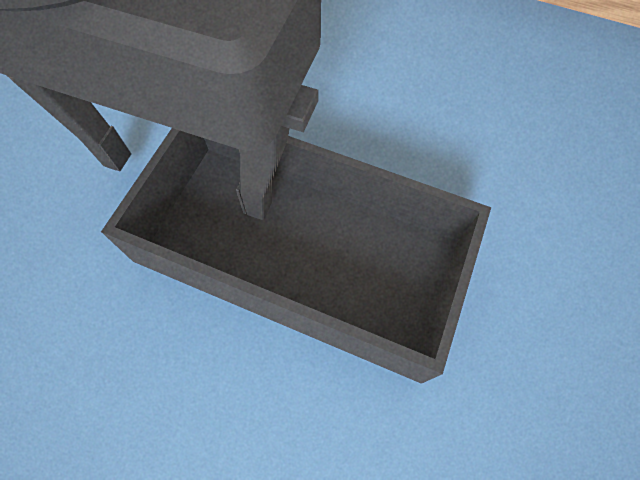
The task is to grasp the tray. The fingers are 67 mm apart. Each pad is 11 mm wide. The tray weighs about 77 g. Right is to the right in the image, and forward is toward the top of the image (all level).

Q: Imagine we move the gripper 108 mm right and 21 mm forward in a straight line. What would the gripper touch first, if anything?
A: The tray
